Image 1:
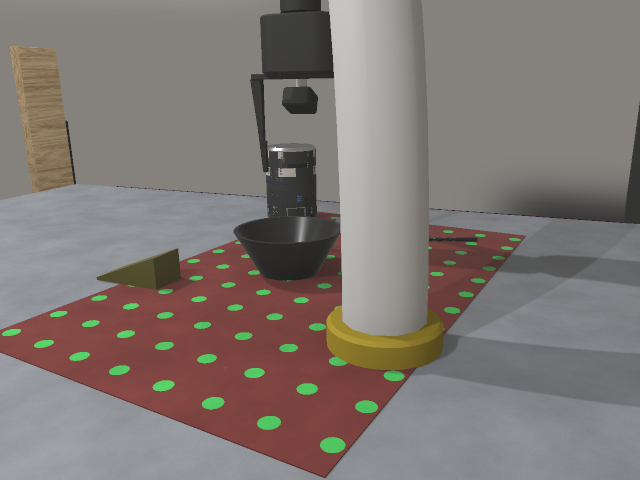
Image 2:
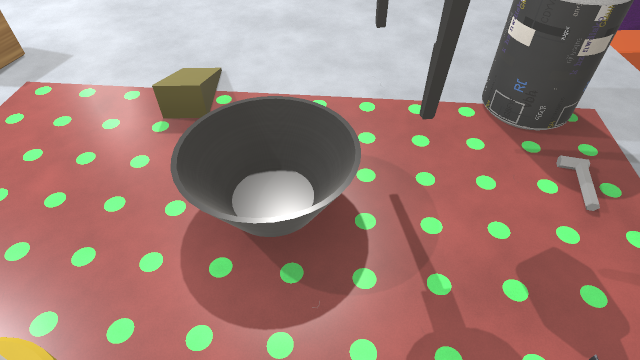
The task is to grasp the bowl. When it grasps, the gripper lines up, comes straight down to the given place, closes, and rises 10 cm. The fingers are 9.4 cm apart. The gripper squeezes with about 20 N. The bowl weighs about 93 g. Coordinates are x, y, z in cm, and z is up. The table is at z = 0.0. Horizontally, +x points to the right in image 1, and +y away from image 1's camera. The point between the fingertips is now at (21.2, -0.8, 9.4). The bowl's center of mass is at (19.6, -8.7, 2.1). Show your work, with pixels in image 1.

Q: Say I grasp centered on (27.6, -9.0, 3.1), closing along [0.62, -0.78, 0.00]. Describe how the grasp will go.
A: Open fingertips: (335, 234) and (395, 252)
Their height above the table: 3.1 cm
Way in: clear.
Between the pads: nothing. They close 0.1 cm to the side of it.
Answer: The fingers miss it, and close on air.
